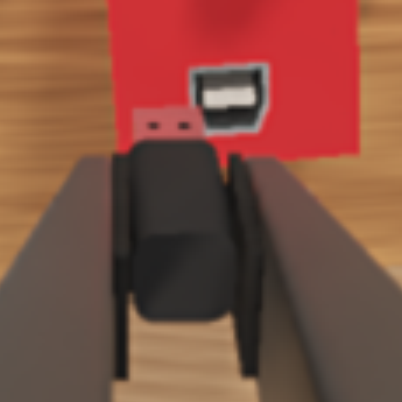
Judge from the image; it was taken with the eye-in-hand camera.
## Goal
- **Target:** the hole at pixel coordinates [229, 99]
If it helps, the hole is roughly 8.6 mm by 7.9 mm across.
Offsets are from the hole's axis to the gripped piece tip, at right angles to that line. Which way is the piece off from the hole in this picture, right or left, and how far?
Left, 8.4 mm
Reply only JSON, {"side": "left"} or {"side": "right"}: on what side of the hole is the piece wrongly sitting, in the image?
{"side": "left"}
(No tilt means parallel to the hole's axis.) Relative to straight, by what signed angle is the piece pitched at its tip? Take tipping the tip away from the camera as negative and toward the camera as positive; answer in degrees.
+2°
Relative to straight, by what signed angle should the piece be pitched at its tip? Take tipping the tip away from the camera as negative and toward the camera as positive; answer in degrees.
-2°
